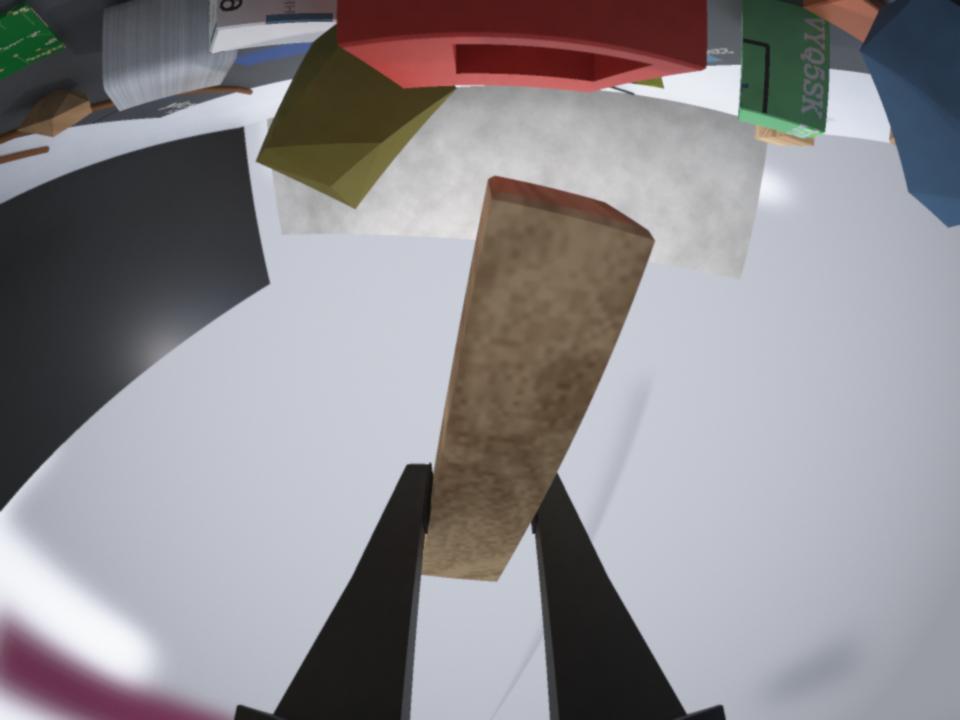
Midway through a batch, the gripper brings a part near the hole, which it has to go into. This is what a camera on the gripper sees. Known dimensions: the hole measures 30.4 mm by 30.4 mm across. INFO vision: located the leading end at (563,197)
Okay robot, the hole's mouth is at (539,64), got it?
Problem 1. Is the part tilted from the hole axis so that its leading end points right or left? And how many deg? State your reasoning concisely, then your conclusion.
Leading end at (563,197)
50 mm back along its center line: (505,403)
If it were straight, that would be at (542,404)
The difference has a component of 37.2 px left
At about 4.06 px/mm, that's 37.2 / 4.06 = 9.2 mm
Its rear end leans asin(9.2 / 50) = 11° that way, so its leading end points right
Answer: Right, 11°
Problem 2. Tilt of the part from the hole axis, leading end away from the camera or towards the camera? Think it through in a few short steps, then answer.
If it were straight, the part would be seen about 99° from end-on
It's seen about 96° from end-on
Its rear end leans 99 - 96 = 3° towards the camera, so its leading end points away from the camera
Answer: Away
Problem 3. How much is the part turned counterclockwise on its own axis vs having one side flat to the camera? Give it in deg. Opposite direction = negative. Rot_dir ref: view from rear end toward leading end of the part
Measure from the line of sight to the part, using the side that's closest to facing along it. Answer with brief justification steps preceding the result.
Across its leading end, its midline runs from (497,182) to (623,213)
Square to the camera, that would run from (498,180) to (627,216)
So it's rolled about 14° clockwise
Answer: -14
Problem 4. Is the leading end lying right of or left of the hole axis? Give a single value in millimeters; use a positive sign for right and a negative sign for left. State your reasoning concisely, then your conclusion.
Leading end at (563,197), hole at (539,64)
Gap along the axis ≈ 25.5 mm
Pushed straight in, it lands at (569,64)
Its miss has a component of 29.3 px right
Scale that way ≈ 5.63 px/mm
Offset = 29.3 / 5.63 = 5.2 mm
Answer: 5.2
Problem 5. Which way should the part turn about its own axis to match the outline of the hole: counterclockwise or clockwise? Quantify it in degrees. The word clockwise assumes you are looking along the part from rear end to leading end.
Clockwise, 2°
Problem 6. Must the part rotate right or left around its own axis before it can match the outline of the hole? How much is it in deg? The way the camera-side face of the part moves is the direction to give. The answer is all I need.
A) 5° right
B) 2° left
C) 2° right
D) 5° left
C
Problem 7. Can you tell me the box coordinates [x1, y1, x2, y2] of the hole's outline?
[452, 44, 654, 81]
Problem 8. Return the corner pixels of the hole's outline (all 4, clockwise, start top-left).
(452,44), (654,64), (593,81), (456,73)
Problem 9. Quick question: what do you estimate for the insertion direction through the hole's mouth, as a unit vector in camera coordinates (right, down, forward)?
[0.00, -0.83, -0.56]
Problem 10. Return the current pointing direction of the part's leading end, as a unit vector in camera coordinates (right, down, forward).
[0.19, -0.82, -0.54]
